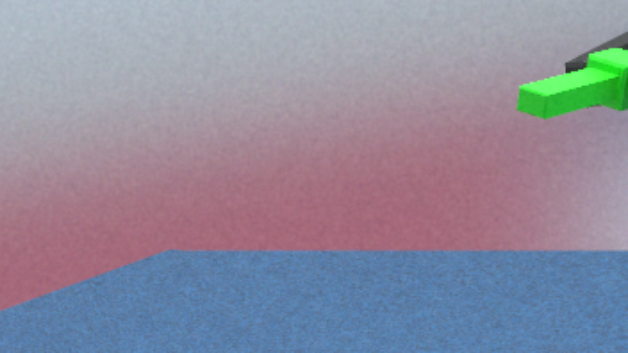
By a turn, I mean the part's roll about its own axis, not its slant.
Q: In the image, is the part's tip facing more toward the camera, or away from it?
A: toward
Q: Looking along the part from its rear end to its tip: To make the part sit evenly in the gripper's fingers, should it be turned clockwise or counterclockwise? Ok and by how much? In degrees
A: 18 degrees clockwise
